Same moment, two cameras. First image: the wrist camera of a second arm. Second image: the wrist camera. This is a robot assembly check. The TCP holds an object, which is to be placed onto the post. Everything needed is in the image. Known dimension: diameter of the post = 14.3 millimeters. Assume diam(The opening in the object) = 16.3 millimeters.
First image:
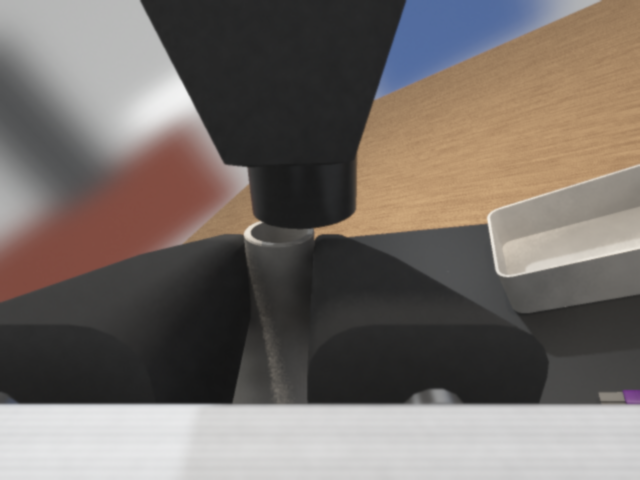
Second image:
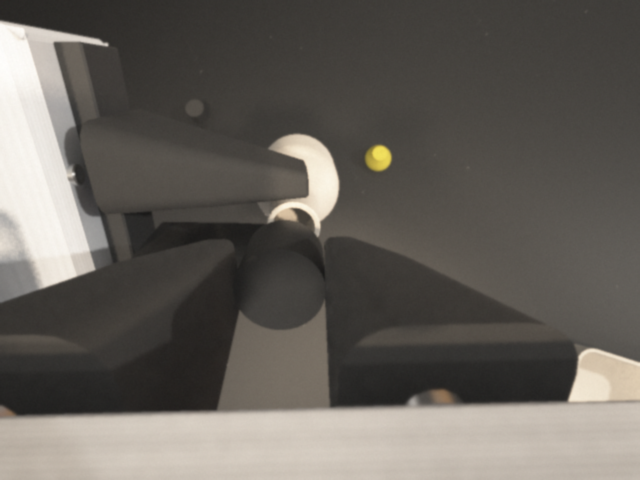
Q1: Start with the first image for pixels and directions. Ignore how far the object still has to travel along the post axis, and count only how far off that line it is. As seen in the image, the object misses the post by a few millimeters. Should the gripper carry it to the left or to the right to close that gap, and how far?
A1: To the left, 5.2 mm
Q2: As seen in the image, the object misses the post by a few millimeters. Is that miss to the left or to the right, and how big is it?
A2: To the right, 5.2 mm
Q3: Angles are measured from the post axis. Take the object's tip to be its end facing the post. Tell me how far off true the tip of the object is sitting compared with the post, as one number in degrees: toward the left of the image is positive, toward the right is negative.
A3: -2°
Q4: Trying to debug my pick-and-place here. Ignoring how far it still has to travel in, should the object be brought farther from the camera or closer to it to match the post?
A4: Farther
